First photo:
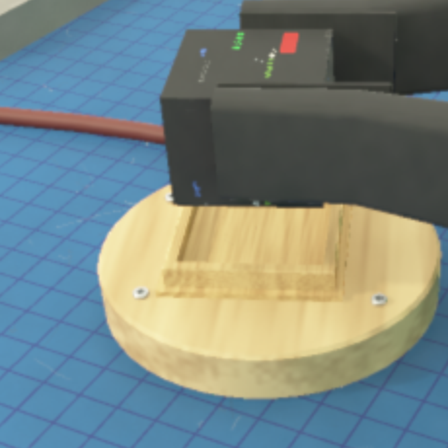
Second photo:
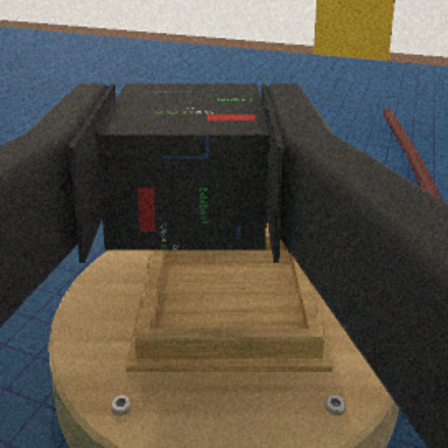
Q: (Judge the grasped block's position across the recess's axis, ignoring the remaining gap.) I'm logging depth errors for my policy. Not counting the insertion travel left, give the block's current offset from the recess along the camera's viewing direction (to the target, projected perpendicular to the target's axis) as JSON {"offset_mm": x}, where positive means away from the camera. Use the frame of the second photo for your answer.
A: {"offset_mm": -2}
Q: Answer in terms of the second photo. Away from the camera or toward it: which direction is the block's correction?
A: Away from the camera.
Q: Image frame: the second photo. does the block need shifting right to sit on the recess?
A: yes
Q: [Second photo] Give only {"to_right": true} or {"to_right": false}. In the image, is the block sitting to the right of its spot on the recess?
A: {"to_right": false}
